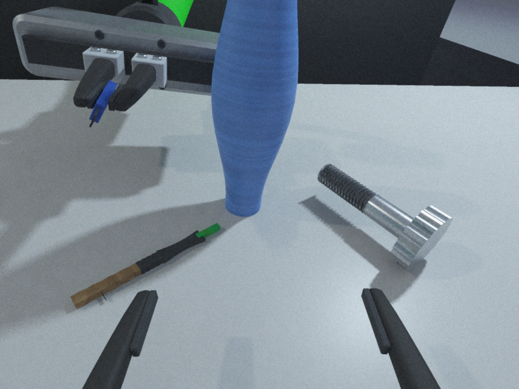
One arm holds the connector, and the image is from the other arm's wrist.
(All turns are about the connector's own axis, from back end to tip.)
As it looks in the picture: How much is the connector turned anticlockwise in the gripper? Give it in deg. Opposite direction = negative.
-26.5

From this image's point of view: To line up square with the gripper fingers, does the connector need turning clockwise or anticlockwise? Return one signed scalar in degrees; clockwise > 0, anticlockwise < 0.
-26.5

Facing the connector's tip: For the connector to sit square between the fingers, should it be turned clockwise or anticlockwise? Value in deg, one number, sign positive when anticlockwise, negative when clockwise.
+26.5
